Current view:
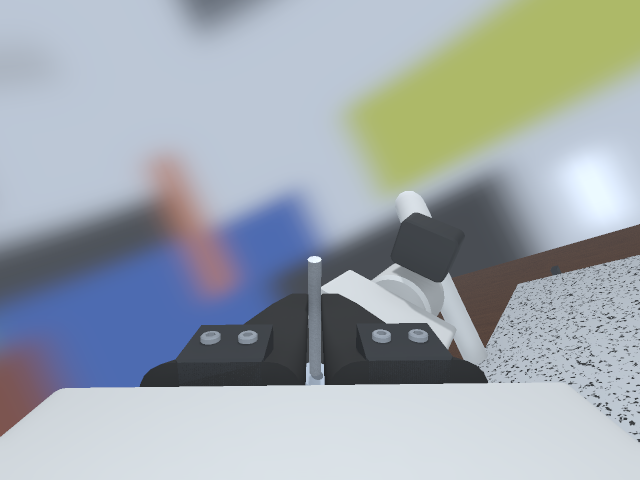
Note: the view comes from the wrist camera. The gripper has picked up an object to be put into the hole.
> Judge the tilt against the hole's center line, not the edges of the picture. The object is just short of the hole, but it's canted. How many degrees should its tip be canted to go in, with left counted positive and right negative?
+14°

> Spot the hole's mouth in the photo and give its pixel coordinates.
(317, 374)

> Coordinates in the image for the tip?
(315, 371)

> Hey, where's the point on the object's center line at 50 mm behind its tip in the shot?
(314, 279)

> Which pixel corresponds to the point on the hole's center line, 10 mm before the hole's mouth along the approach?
(322, 359)

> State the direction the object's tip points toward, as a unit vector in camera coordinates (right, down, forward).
[0.00, 0.90, 0.44]

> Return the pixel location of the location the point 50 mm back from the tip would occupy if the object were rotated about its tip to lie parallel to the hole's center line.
(344, 283)

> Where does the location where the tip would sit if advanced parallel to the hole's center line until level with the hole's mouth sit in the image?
(313, 375)
